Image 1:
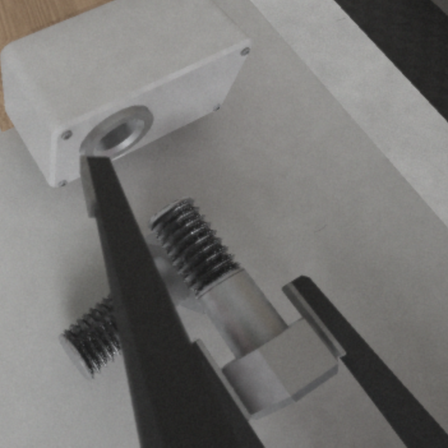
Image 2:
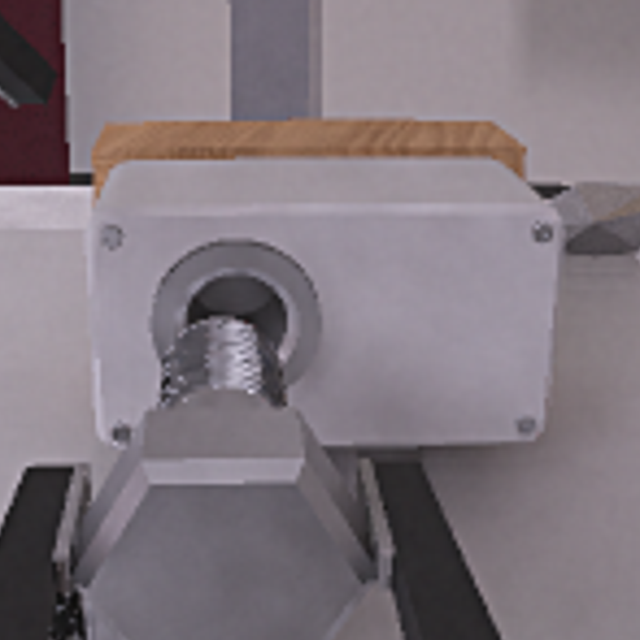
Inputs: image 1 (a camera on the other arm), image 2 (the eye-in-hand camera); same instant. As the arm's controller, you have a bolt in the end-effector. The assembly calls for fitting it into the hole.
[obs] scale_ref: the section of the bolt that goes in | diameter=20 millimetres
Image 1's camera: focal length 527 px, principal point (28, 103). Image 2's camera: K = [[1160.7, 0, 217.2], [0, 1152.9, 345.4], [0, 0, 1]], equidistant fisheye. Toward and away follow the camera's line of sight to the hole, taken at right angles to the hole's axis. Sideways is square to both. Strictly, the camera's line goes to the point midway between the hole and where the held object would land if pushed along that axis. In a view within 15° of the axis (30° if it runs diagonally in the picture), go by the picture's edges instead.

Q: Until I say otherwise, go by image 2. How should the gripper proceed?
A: Move the bolt 2.9 mm to the right and 5.5 mm away from the viewer. Then slide it straight in.
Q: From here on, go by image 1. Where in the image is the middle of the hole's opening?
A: (119, 139)
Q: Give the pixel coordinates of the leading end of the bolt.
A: (168, 211)
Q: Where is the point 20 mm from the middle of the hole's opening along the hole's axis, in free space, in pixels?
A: (147, 178)
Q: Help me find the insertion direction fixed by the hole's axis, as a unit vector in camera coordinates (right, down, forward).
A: [-0.46, -0.73, 0.50]
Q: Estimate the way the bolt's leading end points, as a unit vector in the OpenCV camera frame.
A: [-0.46, -0.73, 0.50]
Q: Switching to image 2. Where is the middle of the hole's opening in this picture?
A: (236, 326)
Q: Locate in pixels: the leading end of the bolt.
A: (221, 370)
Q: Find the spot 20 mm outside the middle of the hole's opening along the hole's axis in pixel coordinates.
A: (238, 364)
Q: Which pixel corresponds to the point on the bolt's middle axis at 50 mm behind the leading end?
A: (223, 520)
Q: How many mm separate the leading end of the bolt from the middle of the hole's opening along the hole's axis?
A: 36.4 mm
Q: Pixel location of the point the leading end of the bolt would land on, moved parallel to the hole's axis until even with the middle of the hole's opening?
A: (220, 300)
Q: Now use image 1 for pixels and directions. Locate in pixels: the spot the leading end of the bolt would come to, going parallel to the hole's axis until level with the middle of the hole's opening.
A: (114, 135)
